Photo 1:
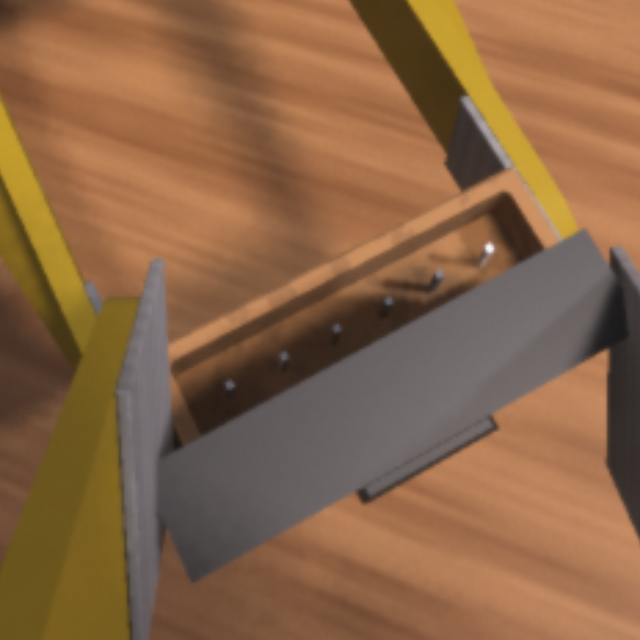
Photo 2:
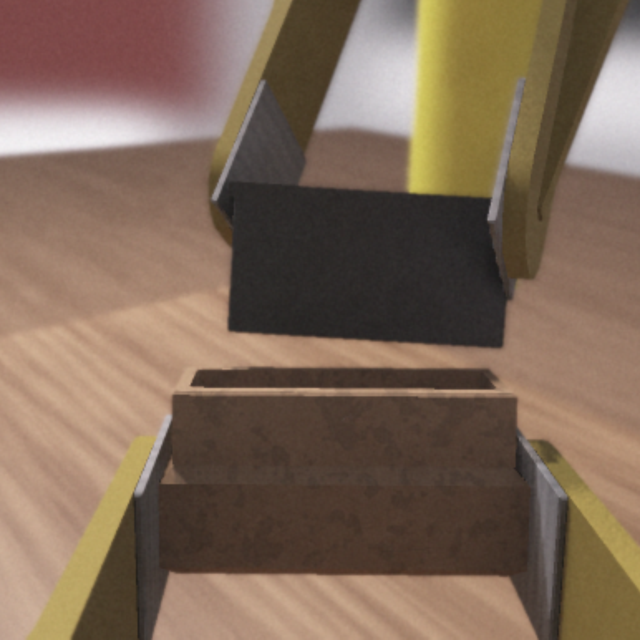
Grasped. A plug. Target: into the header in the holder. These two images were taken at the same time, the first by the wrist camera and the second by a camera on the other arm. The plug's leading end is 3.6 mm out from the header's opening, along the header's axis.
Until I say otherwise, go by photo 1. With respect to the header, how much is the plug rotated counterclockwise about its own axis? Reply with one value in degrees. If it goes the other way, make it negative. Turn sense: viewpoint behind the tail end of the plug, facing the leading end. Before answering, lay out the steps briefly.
Across its leading end, its midline runs from [361, 374] to [405, 458]
Matched to the header, that would run from [361, 374] to [405, 458]
So it's rolled about 0°
Final answer: 0
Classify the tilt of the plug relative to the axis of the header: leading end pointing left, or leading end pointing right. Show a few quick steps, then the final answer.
Leading end at [383, 416]
20 mm back along its center line: [397, 398]
If it were straight, that would be at [404, 382]
The difference has a component of 7.8 px left
At about 12.56 px/mm, that's 7.8 / 12.56 = 0.6 mm
Its tail end leans asin(0.6 / 20) = 2° that way, so its leading end points right
Final answer: Right
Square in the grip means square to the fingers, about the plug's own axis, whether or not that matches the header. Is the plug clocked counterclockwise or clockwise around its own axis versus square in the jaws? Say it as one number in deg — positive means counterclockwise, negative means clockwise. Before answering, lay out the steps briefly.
Across its leading end, its midline runs from [361, 374] to [405, 458]
Square in the fingers, that would run from [380, 369] to [385, 464]
So it's rolled about 26° counterclockwise
Final answer: 26
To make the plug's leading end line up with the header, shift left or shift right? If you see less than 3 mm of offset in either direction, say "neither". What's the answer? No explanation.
neither
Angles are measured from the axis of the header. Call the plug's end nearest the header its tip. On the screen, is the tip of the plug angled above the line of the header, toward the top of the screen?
Yes
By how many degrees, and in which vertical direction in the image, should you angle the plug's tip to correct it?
4° down
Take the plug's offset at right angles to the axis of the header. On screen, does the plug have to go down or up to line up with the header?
Up
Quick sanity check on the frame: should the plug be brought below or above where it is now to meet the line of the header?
Above
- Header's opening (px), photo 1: [363, 311]
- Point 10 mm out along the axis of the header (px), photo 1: [371, 289]
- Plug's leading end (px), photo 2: [362, 335]
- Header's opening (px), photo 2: [341, 378]
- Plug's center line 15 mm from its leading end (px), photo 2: [369, 232]
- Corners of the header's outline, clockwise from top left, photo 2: [197, 369], [481, 371], [498, 389], [188, 387]
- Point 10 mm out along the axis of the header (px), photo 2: [342, 304]
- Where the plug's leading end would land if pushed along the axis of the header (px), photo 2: [362, 360]
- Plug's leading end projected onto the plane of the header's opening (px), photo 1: [379, 421]
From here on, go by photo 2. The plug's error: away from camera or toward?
Away from the camera.
